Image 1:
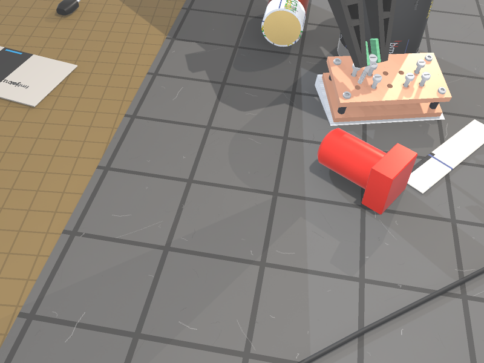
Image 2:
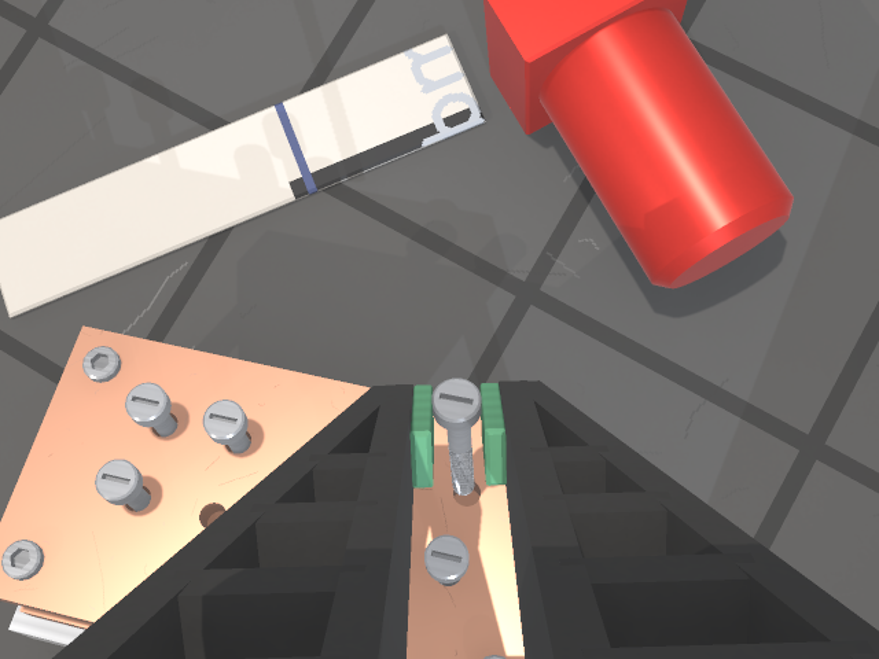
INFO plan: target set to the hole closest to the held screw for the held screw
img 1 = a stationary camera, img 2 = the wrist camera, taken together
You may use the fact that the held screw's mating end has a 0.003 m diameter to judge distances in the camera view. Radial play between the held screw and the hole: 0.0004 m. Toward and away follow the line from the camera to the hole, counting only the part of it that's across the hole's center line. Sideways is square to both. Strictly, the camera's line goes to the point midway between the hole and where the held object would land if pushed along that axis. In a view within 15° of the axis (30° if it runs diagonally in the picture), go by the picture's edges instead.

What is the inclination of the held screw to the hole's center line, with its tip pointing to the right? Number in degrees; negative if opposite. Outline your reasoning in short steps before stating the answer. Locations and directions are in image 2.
Tip at [463, 485]
20 mm back along its center line: [458, 421]
If it were straight, that would be at [461, 438]
The difference has a component of 2.9 px to the left
At about 8.49 px/mm, that's 2.9 / 8.49 = 0.3 mm
Its rear end leans asin(0.3 / 20) = 1° that way, so its tip points to the right
Answer: 1
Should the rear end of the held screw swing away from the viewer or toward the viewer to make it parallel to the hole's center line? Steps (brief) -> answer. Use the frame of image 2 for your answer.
If it were straight, the held screw would be seen about 16° from end-on
It's seen about 22° from end-on
Its rear end leans 22 - 16 = 6° away from the viewer, so its tip points toward the viewer
Answer: Toward
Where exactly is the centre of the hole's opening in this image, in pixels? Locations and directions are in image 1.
[357, 87]
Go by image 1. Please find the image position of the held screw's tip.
[359, 82]
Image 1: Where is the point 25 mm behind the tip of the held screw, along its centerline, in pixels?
[372, 58]
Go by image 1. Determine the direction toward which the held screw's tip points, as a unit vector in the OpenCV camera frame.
[-0.13, 0.43, 0.89]
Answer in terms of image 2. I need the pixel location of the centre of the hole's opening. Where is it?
[467, 492]
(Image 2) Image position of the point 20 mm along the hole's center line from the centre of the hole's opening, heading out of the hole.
[465, 448]
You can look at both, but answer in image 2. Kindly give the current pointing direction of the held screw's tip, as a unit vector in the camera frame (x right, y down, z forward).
[0.05, 0.51, 0.86]
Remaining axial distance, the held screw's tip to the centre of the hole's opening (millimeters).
4.7 mm
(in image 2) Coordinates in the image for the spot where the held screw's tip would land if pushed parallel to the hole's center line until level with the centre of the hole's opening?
[463, 495]
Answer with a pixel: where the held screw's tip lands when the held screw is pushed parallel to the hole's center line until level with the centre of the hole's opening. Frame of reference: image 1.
[357, 87]
